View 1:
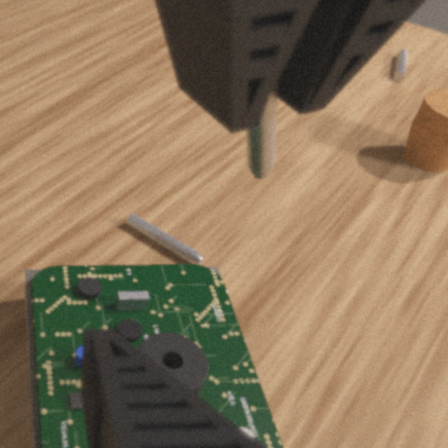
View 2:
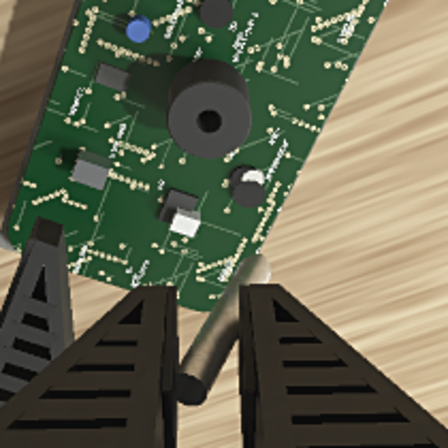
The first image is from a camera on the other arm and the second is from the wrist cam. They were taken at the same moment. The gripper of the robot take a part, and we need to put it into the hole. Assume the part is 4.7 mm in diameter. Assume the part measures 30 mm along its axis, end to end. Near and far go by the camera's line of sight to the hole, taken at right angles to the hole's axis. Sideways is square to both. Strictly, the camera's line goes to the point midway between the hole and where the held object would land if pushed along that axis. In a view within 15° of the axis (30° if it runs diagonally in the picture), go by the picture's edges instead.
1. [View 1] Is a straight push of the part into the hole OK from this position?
No. Tilt the part's back end 15 degrees right and 13 degrees away from the camera, pivoting on its tip. Move the part 3.7 mm left and 5.9 mm towards the camera. Then guide it straight in.
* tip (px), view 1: [261, 173]
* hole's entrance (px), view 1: [172, 360]
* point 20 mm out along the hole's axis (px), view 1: [191, 304]
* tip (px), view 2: [259, 261]
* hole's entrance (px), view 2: [209, 121]
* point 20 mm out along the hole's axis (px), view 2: [210, 168]
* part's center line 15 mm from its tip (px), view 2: [228, 318]
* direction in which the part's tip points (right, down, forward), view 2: [0.30, -0.44, 0.85]
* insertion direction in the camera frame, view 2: [-0.04, -0.51, 0.86]
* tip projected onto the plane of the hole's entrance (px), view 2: [244, 117]
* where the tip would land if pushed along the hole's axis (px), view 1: [194, 347]
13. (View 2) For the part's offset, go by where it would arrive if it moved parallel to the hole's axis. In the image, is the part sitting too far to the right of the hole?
Yes
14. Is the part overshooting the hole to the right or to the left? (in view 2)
right
